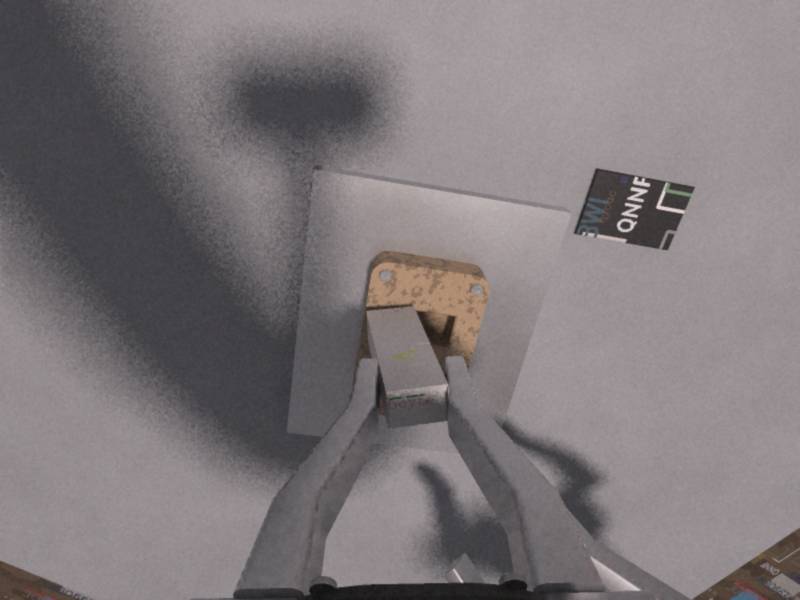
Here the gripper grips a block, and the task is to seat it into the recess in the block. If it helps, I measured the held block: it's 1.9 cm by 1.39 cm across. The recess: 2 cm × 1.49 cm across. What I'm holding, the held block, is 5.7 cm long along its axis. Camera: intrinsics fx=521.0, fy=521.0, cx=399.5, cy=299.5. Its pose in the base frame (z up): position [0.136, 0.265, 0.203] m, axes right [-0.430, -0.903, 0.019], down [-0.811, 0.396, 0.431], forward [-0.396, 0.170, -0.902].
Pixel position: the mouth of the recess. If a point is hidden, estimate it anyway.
[428, 329]

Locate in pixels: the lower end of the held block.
[390, 323]

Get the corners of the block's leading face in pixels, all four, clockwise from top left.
[367, 311], [411, 306], [412, 334], [369, 339]

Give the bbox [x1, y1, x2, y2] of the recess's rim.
[401, 310, 456, 348]

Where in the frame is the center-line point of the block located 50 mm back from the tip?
[413, 395]

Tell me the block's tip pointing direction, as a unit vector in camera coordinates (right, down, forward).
[-0.16, -0.41, 0.89]

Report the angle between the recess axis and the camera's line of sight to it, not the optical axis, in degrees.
29°

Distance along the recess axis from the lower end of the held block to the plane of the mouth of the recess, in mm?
4 mm

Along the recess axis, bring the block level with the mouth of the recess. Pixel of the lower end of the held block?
[390, 318]

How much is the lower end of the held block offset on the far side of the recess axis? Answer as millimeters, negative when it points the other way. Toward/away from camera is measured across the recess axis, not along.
-6

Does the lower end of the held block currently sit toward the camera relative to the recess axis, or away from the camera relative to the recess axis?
toward

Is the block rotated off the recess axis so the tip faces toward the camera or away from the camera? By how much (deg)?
0°

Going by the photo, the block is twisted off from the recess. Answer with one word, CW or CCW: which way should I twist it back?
CW

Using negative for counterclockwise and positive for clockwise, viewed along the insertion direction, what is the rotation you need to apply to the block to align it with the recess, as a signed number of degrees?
+12°

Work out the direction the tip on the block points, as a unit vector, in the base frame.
[0.05, 0.14, -0.99]

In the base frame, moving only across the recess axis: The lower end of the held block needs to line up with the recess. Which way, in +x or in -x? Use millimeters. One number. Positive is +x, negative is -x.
-11

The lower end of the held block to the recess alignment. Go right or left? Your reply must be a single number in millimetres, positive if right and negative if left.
15

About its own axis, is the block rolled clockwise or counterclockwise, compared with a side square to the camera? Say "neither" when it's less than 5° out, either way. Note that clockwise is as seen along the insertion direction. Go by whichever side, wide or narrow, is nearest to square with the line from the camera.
clockwise

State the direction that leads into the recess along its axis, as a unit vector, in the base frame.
[0.00, 0.00, -1.00]

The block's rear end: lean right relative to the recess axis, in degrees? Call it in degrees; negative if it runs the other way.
8

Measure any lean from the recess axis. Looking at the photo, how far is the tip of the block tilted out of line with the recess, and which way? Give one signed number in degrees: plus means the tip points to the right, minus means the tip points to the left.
-8°
